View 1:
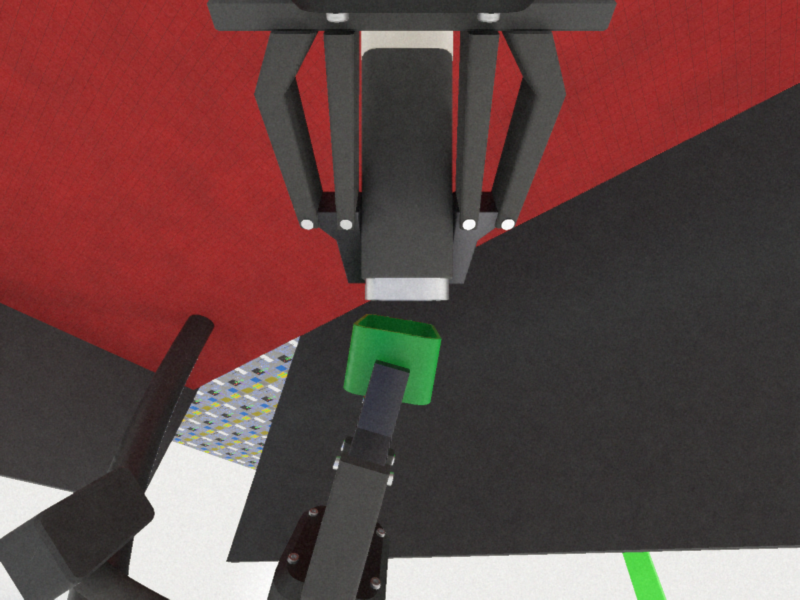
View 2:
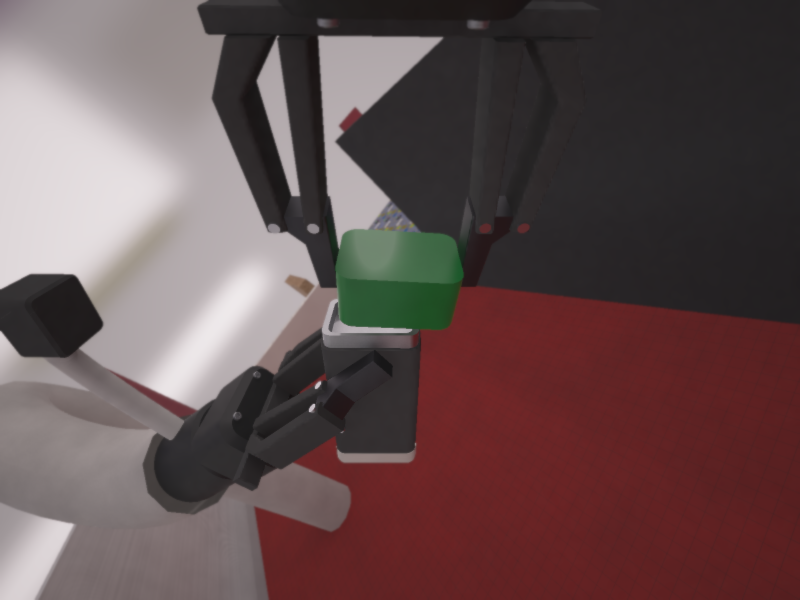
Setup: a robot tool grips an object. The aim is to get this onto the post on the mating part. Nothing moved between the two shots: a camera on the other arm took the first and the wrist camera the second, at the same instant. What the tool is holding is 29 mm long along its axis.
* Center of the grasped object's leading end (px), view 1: (398, 324)
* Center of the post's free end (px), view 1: (406, 300)
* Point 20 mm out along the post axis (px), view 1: (406, 342)
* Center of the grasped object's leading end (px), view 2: (395, 300)
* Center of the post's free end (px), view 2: (372, 315)
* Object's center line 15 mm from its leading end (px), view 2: (397, 277)
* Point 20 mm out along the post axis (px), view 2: (370, 284)
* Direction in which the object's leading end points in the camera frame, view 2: [-0.07, 0.74, 0.67]
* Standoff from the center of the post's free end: 12.4 mm
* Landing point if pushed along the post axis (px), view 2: (395, 319)
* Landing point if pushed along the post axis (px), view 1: (398, 300)
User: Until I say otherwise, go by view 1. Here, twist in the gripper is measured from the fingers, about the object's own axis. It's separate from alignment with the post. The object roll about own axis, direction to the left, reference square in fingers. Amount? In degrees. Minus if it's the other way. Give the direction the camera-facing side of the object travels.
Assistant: 0
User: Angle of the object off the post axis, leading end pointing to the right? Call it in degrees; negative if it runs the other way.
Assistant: +10
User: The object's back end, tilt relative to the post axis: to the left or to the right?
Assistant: Left
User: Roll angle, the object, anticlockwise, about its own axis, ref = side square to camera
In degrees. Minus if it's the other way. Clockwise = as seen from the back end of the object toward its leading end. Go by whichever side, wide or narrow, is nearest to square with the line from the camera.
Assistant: 0
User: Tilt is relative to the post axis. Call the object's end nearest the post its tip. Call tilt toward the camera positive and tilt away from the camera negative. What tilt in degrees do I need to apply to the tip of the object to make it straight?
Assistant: -4°
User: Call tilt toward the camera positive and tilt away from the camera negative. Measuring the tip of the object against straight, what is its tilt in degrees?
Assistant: +4°
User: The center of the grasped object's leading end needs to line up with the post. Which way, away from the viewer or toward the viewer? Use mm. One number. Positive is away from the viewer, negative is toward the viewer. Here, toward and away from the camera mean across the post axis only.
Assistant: -13.0
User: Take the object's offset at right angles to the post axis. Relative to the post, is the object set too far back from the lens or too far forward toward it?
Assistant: Too far back from the lens, 13.0 mm.
